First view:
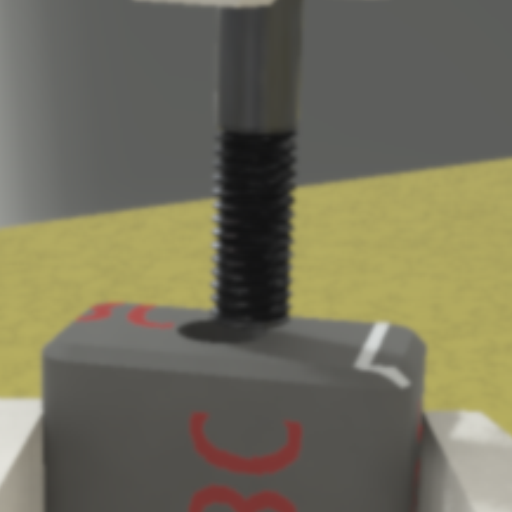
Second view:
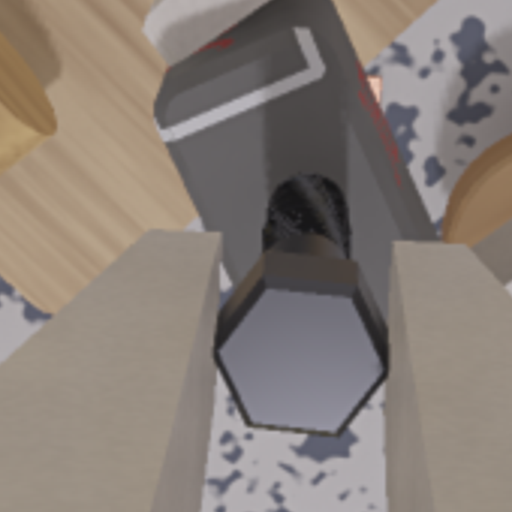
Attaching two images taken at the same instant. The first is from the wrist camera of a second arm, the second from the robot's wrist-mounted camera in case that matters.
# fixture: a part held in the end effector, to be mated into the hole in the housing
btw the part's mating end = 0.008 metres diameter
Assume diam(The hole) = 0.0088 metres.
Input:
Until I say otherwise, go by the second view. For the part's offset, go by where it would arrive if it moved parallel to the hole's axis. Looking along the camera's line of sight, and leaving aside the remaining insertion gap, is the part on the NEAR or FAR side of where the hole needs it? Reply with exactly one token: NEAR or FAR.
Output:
NEAR
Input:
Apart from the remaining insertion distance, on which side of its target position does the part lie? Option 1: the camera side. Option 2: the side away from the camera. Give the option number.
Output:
1
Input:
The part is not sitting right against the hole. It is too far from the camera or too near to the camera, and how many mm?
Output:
Too near to the camera, by 3.4 mm.
